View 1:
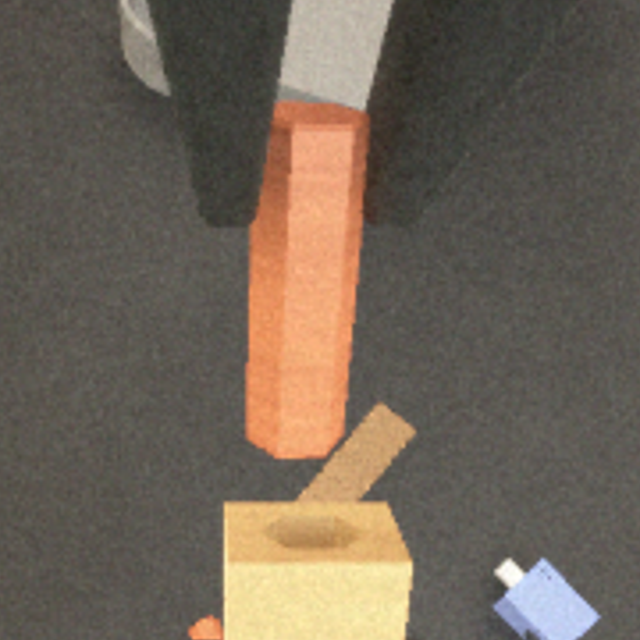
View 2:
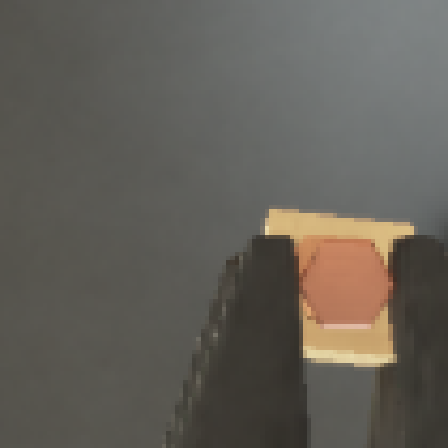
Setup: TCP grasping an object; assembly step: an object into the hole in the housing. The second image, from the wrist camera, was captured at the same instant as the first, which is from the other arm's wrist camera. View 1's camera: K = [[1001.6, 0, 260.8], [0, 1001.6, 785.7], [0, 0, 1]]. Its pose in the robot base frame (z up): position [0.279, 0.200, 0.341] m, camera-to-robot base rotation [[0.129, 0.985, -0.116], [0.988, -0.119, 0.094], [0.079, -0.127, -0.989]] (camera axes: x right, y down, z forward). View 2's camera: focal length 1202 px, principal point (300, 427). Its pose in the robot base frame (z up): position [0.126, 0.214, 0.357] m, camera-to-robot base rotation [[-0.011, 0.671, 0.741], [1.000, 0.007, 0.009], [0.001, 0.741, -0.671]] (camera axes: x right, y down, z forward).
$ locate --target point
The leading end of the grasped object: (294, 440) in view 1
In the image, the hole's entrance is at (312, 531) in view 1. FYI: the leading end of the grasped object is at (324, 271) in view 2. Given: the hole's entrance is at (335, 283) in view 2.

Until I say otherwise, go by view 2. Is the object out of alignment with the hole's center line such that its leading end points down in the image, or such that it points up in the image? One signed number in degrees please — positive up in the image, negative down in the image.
9
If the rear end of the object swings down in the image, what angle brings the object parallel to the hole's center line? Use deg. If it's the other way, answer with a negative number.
-9
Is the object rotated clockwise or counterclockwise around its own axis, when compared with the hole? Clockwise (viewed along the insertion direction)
counterclockwise
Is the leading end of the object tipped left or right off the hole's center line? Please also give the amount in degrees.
0°
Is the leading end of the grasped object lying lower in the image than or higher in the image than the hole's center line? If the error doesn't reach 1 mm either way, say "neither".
neither
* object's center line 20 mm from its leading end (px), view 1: (305, 243)
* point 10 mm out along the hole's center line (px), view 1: (316, 445)
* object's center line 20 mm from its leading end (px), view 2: (337, 279)
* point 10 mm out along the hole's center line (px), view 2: (342, 275)
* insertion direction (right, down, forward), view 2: [-0.07, -0.01, 1.00]
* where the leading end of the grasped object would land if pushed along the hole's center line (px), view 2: (317, 280)
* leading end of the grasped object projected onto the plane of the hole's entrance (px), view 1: (291, 531)
